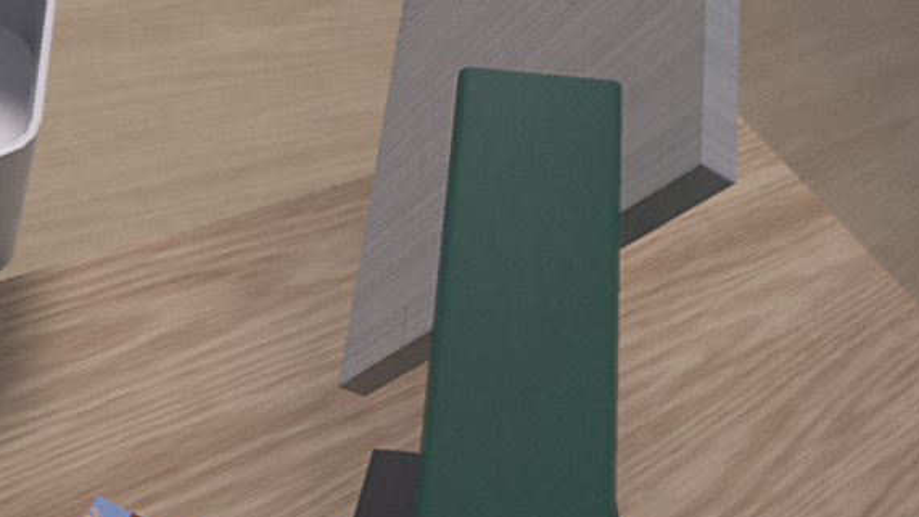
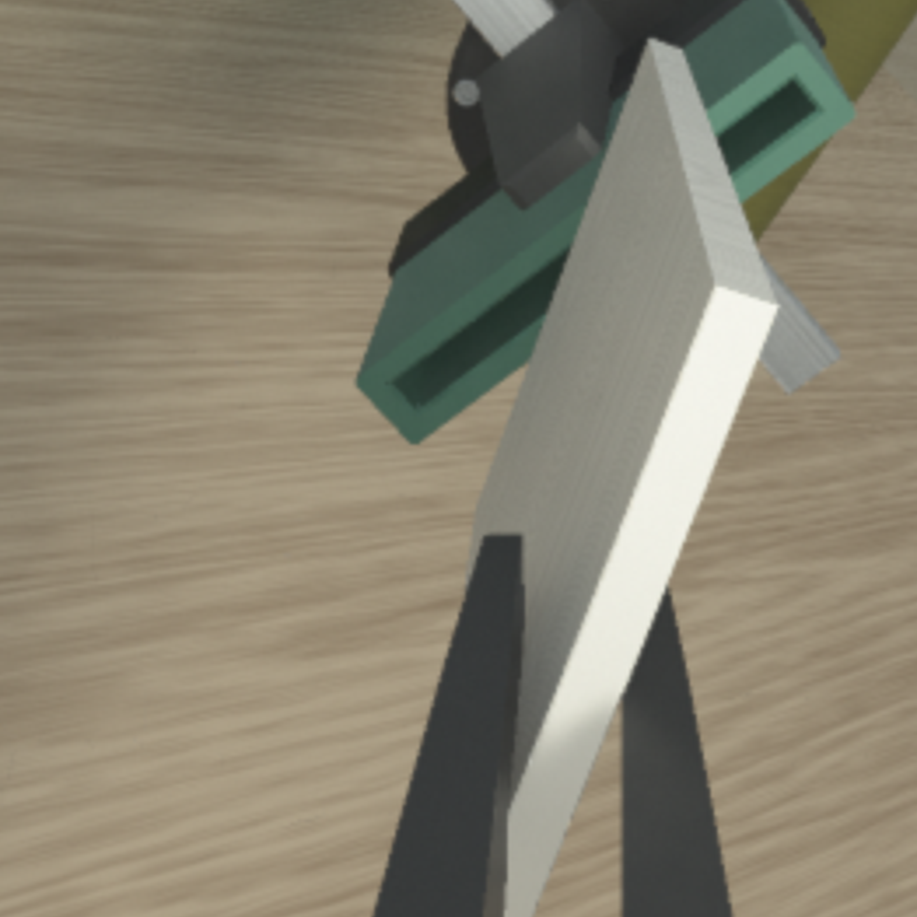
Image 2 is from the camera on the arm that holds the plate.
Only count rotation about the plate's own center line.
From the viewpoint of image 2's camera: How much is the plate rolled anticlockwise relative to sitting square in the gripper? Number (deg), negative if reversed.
-19.9

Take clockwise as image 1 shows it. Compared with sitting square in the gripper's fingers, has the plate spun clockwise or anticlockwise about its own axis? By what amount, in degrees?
19.9° anticlockwise

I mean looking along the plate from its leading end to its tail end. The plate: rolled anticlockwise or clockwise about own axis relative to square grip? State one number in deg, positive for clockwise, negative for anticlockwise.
-19.9
